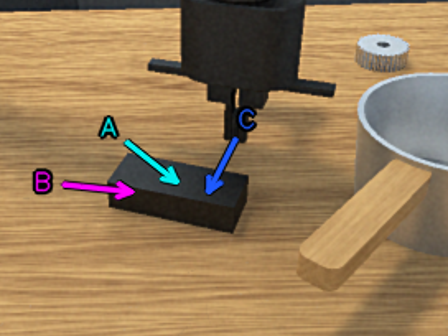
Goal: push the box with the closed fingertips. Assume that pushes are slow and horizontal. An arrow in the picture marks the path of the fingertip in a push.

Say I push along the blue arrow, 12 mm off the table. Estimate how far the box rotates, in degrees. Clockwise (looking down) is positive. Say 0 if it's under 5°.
20
